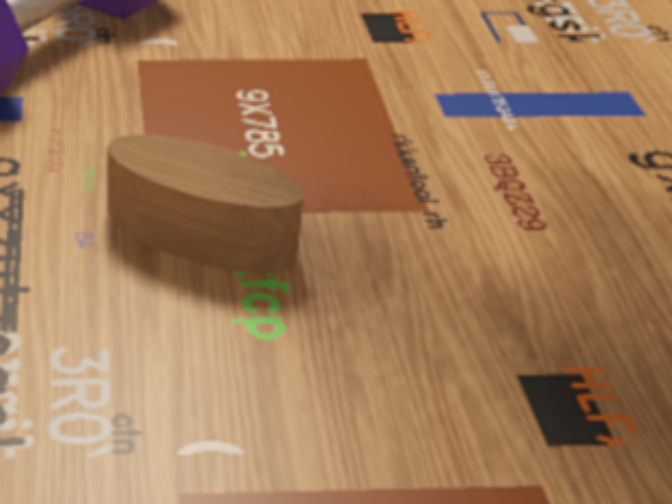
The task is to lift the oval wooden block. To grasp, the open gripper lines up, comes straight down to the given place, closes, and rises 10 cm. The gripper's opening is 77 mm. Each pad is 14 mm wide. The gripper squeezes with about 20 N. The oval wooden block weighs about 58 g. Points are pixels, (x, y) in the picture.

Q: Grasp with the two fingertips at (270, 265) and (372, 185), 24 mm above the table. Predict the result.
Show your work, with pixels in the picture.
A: Way in: clear.
Between the pads: nothing. They close 3 mm to the side of it.
Answer: The fingers miss it, and close on air.
